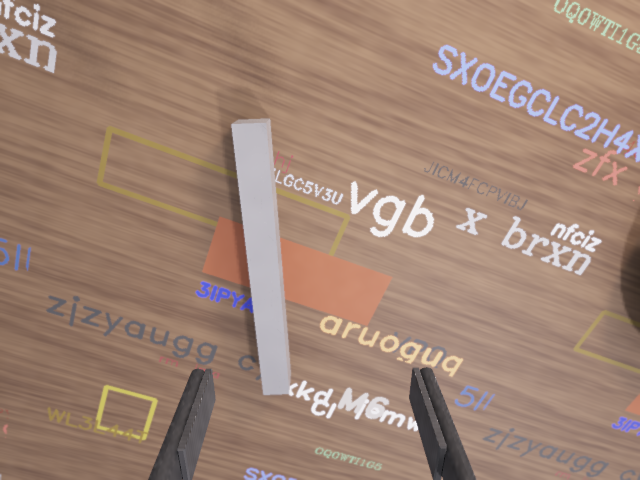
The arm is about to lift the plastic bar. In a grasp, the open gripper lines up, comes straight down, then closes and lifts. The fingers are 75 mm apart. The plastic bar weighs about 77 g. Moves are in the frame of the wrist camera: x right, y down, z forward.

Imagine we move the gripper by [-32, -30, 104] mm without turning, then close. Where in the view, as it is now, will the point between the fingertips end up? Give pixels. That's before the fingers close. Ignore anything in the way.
[266, 278]

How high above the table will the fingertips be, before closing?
26 mm

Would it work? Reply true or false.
false
